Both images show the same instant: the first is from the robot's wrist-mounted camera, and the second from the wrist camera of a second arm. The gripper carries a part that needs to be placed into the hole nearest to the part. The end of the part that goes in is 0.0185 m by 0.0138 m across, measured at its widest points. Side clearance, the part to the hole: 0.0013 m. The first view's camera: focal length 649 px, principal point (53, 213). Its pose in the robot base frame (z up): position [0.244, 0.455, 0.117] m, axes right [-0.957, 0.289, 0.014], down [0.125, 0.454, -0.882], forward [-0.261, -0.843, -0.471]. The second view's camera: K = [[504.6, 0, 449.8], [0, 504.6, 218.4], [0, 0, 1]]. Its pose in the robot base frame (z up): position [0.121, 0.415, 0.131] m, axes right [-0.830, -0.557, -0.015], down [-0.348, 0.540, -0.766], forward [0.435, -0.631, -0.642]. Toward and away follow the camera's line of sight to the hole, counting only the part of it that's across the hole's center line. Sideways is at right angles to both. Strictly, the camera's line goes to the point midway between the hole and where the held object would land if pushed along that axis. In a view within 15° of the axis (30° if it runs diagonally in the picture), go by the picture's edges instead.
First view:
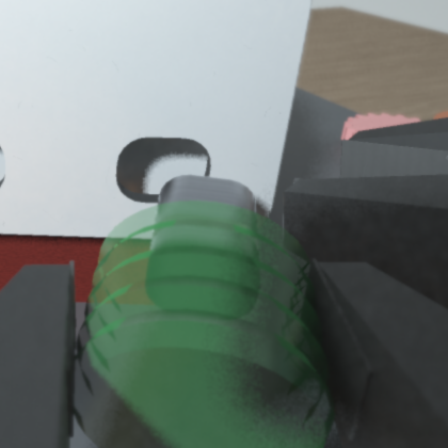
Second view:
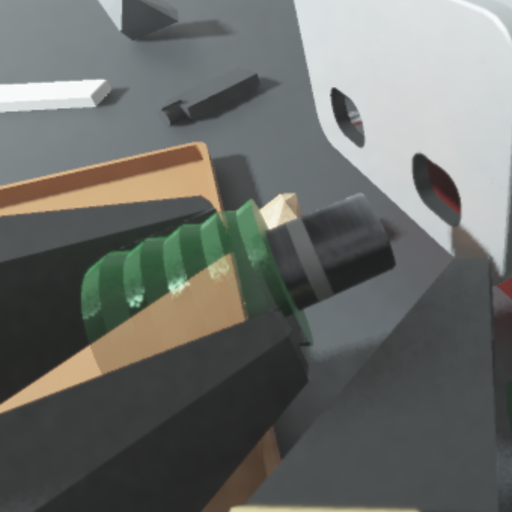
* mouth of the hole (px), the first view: (163, 171)
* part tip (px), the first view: (205, 205)
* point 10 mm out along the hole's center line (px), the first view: (167, 190)
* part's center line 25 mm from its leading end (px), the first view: (201, 286)
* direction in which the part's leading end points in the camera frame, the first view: [0.22, -0.56, 0.80]
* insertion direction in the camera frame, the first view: [0.05, -0.47, 0.88]
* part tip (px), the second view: (378, 229)
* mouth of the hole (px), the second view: (435, 189)
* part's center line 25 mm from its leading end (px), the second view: (267, 276)
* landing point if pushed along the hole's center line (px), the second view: (450, 196)
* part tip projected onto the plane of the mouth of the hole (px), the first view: (191, 164)

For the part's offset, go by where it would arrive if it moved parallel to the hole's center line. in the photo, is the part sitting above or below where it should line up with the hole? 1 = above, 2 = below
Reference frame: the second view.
2

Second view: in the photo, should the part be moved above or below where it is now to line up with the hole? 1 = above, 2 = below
1

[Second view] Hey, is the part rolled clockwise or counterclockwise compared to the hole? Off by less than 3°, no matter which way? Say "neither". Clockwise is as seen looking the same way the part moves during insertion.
neither

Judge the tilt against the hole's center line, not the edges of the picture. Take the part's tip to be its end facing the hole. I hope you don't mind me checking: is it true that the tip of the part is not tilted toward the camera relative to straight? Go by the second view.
No

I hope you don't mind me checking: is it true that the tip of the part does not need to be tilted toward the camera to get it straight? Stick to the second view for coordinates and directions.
Yes

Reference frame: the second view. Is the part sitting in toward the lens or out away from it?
in

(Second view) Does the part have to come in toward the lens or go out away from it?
out

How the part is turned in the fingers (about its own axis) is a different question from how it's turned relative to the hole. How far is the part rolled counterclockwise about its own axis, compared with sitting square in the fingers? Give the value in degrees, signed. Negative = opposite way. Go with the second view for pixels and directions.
-3
